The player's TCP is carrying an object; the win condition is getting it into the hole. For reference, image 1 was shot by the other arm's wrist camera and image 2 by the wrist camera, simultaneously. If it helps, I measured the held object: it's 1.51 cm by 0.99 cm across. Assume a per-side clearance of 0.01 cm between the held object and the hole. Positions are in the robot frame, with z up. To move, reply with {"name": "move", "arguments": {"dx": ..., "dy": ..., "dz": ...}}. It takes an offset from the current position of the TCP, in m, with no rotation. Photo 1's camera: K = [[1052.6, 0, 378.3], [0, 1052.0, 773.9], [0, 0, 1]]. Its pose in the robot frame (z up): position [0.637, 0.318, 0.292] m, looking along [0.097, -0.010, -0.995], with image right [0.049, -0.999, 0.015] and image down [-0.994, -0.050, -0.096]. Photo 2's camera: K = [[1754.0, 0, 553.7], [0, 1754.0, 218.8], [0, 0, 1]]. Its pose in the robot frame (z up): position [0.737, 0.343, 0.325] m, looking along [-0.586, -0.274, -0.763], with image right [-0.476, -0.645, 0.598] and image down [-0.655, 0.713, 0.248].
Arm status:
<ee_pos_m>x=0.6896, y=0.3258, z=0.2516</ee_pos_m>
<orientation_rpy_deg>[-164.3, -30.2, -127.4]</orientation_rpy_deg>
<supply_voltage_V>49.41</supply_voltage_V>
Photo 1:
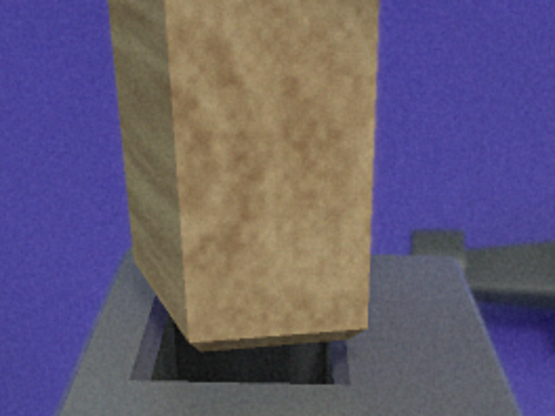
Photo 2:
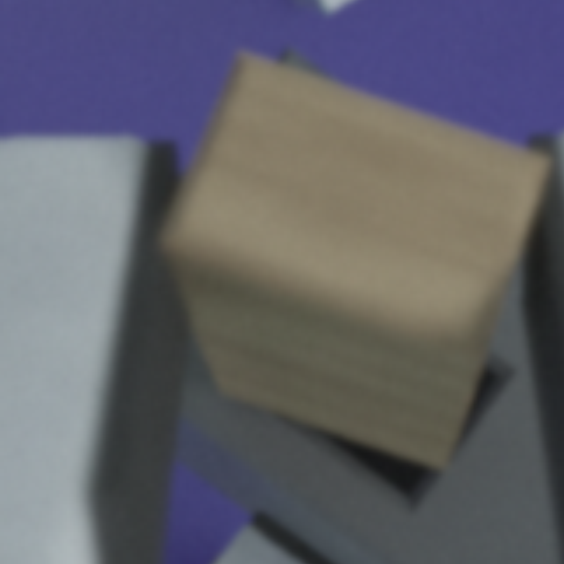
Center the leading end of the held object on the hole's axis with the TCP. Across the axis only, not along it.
{"name": "move", "arguments": {"dx": 0.0000, "dy": -0.0001, "dz": 0.0000}}
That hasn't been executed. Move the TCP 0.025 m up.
{"name": "move", "arguments": {"dx": 0.0000, "dy": 0.0000, "dz": 0.0250}}
